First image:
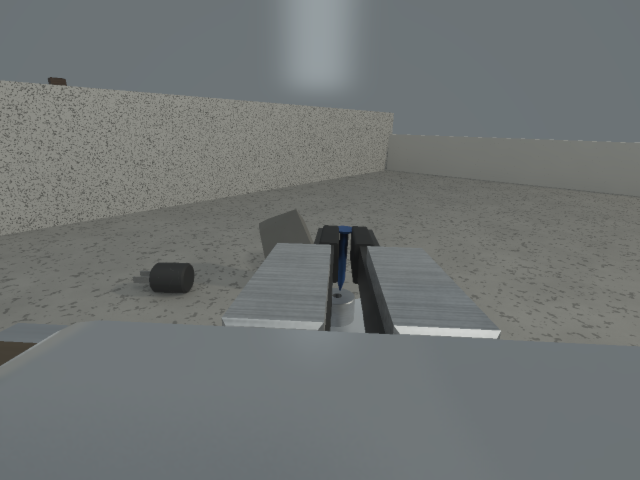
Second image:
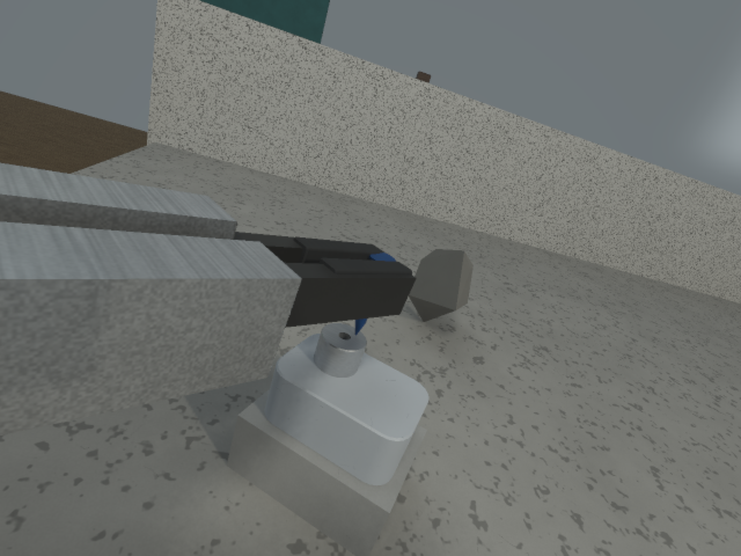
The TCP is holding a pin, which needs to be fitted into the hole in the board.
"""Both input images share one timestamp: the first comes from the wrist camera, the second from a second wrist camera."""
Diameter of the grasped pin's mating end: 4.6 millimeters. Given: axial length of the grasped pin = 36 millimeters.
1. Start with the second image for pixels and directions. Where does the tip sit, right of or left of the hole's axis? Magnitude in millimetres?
4.1 mm right
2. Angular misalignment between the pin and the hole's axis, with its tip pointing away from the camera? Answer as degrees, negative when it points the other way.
+2
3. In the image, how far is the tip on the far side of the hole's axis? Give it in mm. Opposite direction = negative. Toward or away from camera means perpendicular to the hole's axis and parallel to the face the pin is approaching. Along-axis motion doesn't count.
+2.8
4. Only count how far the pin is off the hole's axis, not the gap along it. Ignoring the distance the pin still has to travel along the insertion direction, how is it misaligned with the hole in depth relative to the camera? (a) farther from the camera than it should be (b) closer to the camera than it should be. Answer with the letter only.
a
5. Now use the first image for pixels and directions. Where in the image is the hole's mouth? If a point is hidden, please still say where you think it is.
[337, 295]
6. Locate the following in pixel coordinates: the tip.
[340, 290]
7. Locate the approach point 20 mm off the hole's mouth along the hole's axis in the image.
[338, 260]
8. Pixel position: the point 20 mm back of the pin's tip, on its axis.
[342, 256]
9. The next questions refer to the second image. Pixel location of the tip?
[355, 334]
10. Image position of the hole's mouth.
[344, 336]
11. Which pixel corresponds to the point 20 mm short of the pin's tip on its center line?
[370, 293]
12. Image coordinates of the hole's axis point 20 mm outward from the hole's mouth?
[358, 293]
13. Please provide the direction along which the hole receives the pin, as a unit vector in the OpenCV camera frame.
[-0.29, 0.87, 0.39]
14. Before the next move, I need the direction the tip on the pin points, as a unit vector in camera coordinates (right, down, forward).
[-0.29, 0.85, 0.43]
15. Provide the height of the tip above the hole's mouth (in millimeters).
0.6
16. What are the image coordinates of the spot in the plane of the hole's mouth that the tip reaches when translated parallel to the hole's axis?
[355, 335]
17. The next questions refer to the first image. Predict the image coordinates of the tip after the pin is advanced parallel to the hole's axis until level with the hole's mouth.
[339, 291]
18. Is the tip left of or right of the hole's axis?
Right
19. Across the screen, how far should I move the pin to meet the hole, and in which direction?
1.3 mm to the left
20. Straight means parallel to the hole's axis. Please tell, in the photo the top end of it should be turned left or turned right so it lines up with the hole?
left
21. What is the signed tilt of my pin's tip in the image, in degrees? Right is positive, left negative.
-2°
